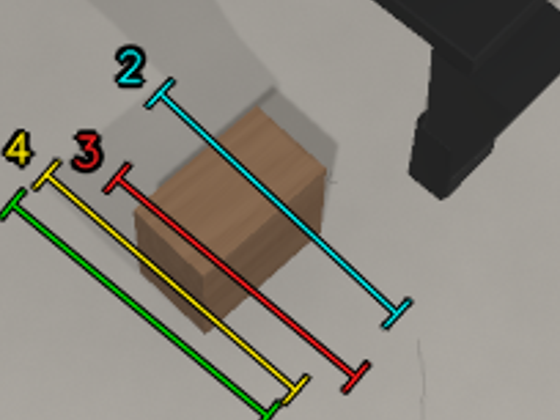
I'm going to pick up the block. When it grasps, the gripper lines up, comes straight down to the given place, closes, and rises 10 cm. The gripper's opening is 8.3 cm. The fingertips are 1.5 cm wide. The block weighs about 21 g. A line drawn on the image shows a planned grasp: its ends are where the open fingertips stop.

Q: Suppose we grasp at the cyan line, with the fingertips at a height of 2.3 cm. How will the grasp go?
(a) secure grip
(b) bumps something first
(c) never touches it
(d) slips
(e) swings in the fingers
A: a
